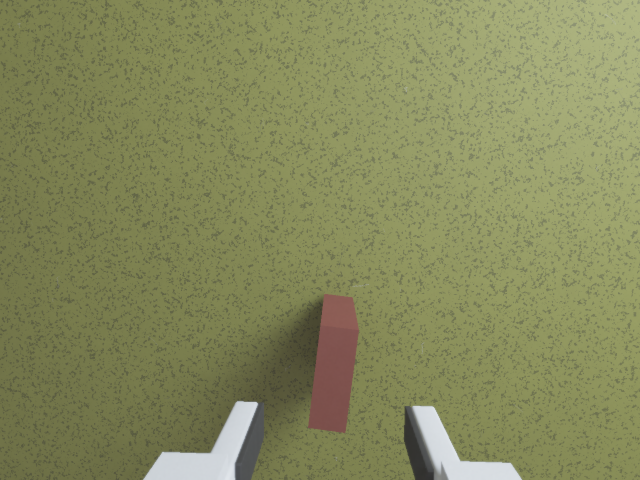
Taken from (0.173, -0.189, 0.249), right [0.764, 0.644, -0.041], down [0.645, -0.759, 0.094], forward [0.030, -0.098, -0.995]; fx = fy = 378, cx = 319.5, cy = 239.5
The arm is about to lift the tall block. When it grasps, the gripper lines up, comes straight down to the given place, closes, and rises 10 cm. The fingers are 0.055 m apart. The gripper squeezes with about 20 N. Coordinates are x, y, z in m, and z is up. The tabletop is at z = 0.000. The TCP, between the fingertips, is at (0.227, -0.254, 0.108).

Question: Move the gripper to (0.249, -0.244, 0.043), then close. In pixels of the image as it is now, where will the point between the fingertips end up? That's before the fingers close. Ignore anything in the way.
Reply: (374, 367)

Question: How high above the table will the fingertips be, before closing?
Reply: 0.043 m

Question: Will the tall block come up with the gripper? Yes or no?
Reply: No
